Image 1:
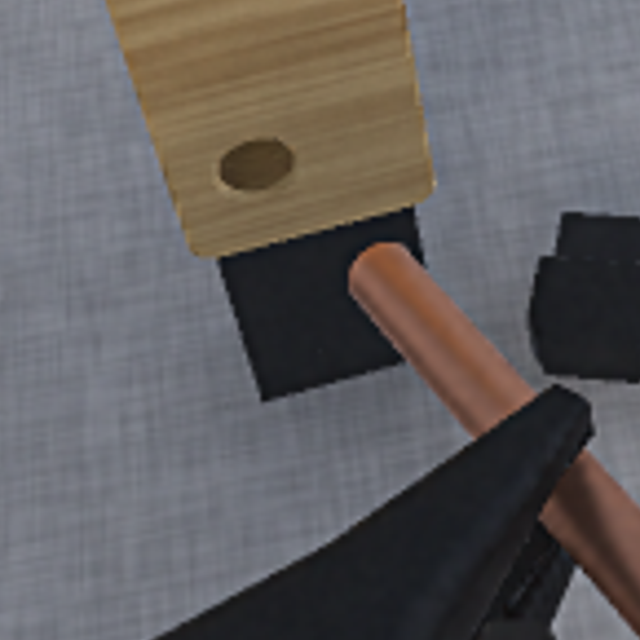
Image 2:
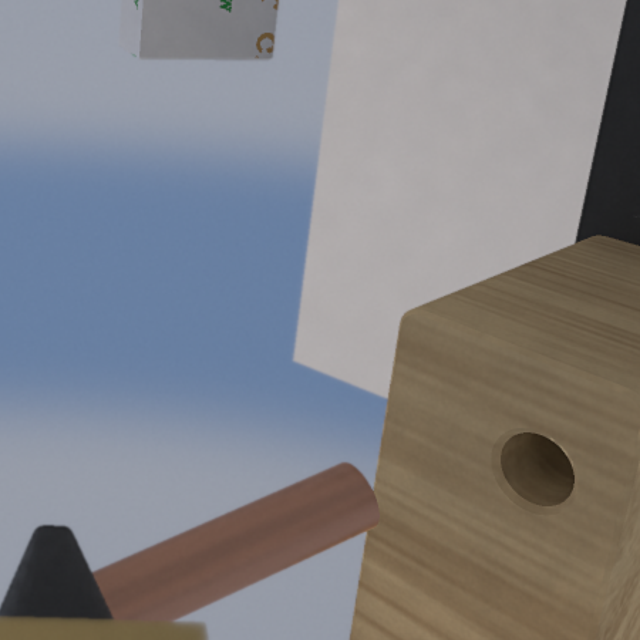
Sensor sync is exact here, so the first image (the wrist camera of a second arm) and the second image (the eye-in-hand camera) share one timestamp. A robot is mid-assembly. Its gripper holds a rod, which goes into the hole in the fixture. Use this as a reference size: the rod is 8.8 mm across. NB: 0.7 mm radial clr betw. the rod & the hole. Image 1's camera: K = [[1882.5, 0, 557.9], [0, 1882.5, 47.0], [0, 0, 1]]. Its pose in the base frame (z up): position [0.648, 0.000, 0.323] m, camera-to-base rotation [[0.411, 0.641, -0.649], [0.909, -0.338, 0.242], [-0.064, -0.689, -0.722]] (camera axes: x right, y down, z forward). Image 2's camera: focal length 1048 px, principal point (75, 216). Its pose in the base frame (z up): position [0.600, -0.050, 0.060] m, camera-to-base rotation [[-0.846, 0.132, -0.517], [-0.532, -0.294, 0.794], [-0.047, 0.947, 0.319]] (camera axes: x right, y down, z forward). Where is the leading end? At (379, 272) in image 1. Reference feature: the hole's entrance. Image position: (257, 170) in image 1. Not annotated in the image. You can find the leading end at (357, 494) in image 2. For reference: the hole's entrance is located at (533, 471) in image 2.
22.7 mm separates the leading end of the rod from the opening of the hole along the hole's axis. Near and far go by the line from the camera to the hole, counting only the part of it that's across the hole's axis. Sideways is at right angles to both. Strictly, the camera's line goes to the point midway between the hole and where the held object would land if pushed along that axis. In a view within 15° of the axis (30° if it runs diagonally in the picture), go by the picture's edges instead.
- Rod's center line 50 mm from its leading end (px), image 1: (591, 515)
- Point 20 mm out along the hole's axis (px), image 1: (285, 286)
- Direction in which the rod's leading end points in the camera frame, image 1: [-0.52, -0.42, 0.75]
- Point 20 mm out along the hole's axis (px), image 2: (452, 524)
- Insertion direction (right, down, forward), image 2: [0.76, -0.17, 0.62]
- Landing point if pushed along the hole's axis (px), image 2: (452, 440)
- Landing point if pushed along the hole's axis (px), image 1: (342, 143)
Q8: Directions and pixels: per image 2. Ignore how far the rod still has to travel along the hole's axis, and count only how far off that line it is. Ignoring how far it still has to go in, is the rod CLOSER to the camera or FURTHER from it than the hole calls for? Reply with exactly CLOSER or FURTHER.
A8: FURTHER
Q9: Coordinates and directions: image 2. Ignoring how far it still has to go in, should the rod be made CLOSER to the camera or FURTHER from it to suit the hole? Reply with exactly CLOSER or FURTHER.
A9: CLOSER
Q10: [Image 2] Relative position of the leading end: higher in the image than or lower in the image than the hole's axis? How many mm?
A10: Higher, 8.6 mm
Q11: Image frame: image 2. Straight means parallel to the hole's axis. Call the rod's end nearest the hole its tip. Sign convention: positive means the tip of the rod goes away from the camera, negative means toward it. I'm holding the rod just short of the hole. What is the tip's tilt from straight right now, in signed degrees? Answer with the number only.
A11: -20
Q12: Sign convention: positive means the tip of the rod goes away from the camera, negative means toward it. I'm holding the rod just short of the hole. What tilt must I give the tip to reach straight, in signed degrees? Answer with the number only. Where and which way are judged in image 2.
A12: 20
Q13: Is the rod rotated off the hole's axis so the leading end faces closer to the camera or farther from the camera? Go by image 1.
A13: Farther
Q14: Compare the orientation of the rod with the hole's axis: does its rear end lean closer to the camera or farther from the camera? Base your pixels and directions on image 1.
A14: Closer
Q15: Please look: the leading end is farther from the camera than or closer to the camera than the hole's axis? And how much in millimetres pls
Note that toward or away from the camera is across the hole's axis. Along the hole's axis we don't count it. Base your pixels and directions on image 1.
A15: Closer, 1.0 mm
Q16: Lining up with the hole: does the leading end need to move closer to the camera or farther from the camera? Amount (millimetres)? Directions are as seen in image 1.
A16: Farther, 1.0 mm
